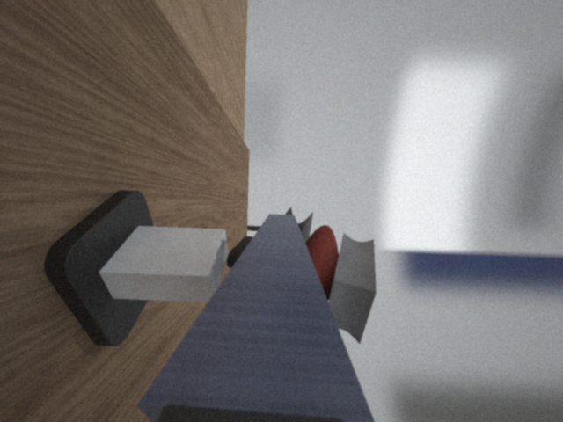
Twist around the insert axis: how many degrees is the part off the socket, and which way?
10.4°, clockwise

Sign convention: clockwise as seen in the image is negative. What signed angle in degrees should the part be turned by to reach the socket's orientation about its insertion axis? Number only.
10.4

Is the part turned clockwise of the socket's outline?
Yes.

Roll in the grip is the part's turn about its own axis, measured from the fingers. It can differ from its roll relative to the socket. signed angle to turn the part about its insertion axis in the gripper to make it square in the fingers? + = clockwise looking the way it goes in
-10.4°

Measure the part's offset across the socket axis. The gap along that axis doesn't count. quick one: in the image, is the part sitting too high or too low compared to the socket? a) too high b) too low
a

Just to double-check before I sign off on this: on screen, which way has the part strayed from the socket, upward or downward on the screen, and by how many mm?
Upward, 7.6 mm

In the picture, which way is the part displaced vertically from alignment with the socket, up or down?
Up

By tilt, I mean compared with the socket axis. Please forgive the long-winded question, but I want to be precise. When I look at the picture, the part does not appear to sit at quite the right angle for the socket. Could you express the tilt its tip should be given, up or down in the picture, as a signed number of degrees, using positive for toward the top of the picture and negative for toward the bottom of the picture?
-12.2°

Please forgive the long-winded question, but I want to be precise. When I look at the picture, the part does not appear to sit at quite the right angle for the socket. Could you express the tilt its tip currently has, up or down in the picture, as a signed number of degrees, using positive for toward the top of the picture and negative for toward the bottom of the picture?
+12.2°

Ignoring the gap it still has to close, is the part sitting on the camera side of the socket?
No

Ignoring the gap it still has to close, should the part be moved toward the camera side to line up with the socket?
Yes

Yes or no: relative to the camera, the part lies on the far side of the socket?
Yes

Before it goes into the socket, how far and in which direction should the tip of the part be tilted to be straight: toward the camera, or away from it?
13.0° toward the camera

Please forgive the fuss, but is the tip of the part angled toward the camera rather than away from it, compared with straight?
No

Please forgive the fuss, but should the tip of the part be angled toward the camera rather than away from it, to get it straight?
Yes
